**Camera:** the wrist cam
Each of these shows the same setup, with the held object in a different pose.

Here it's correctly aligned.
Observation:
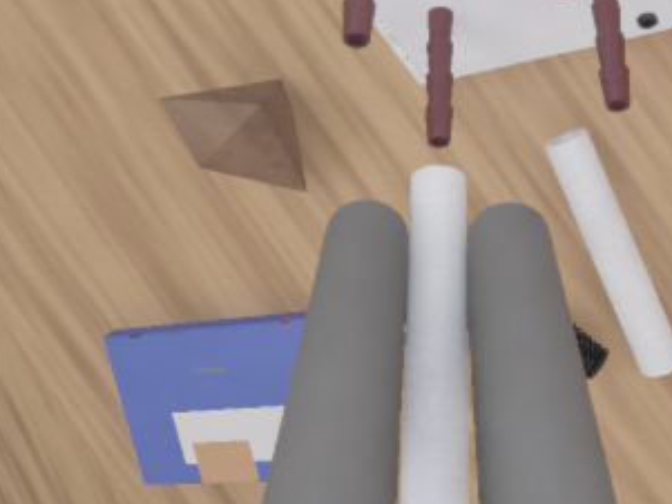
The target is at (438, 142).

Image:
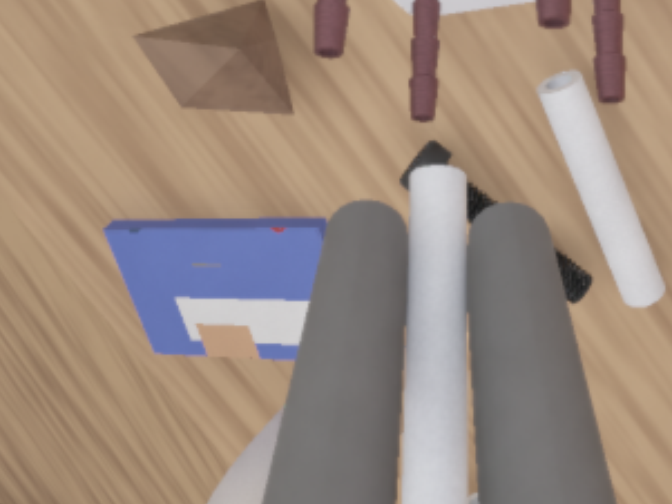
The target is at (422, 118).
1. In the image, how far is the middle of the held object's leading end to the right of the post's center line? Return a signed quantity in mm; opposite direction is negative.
+2.9
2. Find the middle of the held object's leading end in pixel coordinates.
(438, 174)
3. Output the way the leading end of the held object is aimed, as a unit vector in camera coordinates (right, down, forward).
[0.01, -0.89, 0.46]
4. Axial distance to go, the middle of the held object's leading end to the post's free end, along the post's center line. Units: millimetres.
8.4 mm

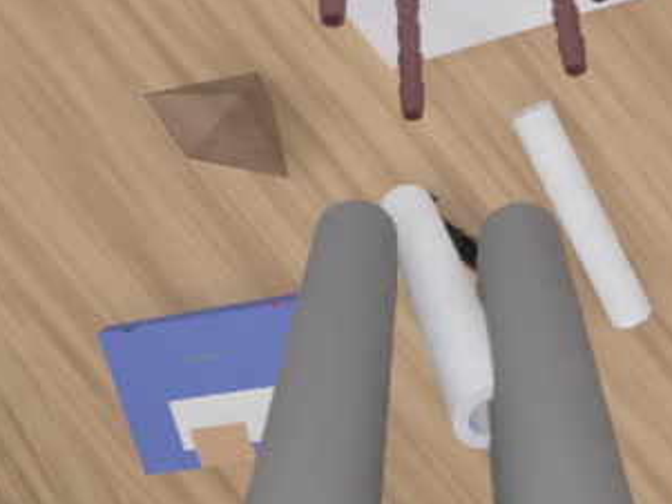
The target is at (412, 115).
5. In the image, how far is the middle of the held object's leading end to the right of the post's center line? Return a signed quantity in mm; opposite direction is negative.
-1.9
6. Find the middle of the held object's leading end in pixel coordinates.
(406, 208)
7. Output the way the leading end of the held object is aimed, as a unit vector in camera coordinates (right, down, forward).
[-0.24, -0.33, 0.92]
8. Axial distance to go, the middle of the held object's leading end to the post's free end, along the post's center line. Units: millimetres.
18.9 mm

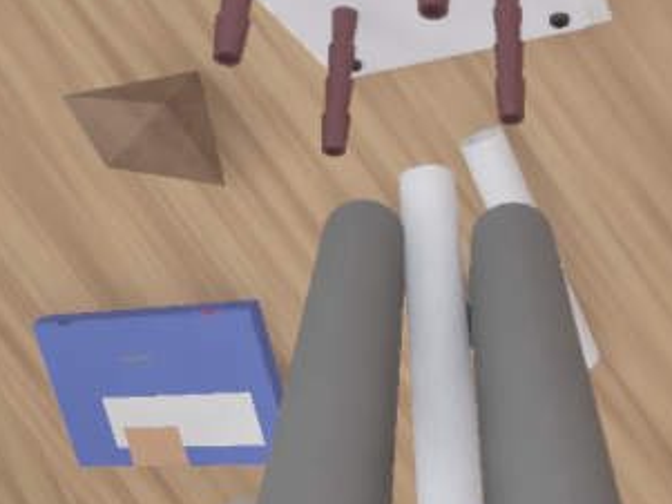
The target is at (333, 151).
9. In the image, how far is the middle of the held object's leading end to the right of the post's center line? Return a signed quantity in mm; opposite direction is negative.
+16.0
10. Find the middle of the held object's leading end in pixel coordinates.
(426, 176)
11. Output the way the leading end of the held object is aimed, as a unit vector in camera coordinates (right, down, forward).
[-0.08, -0.85, 0.53]
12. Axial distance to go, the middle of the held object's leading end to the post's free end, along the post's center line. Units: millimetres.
3.7 mm
